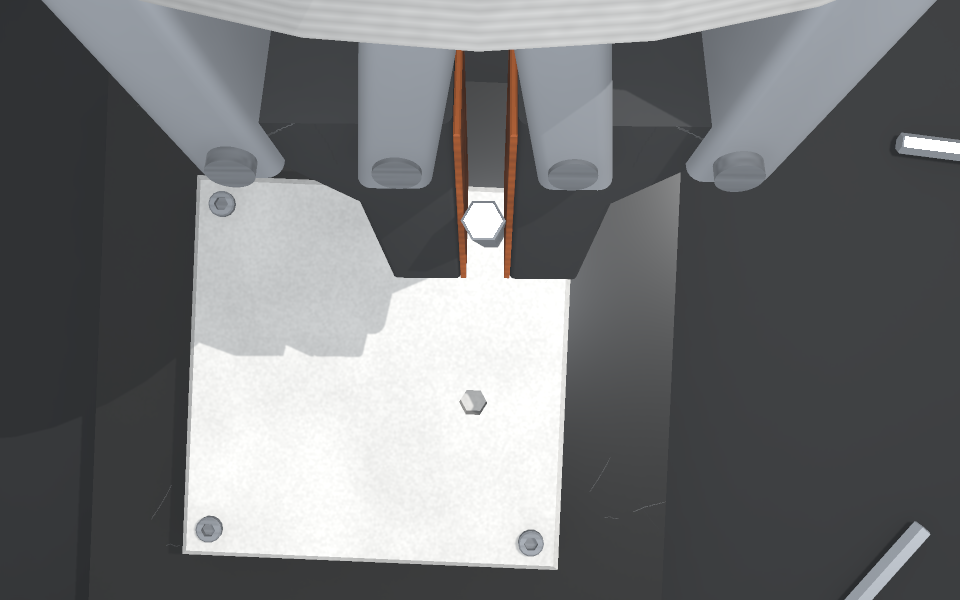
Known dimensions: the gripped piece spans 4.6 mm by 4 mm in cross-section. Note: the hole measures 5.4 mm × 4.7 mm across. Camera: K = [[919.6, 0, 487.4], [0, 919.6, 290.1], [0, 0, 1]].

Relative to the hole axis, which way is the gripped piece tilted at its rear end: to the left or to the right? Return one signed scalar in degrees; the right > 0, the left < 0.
-1

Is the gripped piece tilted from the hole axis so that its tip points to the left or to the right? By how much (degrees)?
Right, 1 degree

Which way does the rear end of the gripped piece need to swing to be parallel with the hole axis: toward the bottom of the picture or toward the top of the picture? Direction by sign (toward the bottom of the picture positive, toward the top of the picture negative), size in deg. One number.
-1

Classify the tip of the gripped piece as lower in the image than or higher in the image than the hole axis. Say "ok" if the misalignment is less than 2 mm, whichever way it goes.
Higher

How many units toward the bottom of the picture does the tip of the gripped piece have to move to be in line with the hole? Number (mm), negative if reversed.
31.2
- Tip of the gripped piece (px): (491, 235)
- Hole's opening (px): (473, 402)
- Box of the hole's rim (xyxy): [459, 390, 486, 414]
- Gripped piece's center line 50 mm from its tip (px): (485, 225)
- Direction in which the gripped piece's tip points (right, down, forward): [0.02, -0.04, 1.00]
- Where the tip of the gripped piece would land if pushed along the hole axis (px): (491, 240)
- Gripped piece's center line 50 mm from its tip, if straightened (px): (492, 215)
